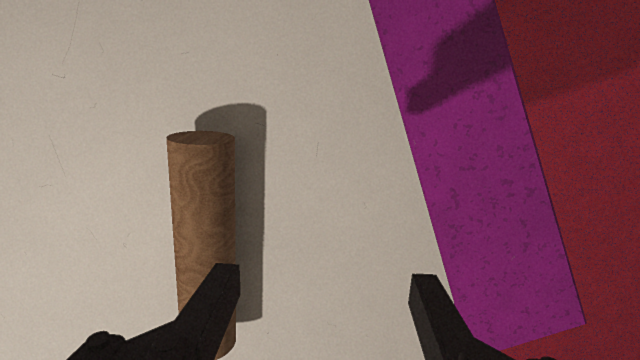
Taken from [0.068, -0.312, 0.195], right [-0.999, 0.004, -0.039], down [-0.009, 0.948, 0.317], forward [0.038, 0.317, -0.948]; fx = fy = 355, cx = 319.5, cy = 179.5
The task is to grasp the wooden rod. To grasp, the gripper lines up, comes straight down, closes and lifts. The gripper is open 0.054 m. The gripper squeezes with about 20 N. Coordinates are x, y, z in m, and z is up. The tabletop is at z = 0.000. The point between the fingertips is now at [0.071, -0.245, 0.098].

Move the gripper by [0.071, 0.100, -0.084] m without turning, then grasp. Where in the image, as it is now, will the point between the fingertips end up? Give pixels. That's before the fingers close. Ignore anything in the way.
[217, 337]

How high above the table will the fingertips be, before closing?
0.014 m

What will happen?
It's held firmly, and lifts cleanly.

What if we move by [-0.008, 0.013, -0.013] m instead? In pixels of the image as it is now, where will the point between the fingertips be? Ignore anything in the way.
[346, 294]

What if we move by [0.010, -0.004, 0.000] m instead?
[294, 271]
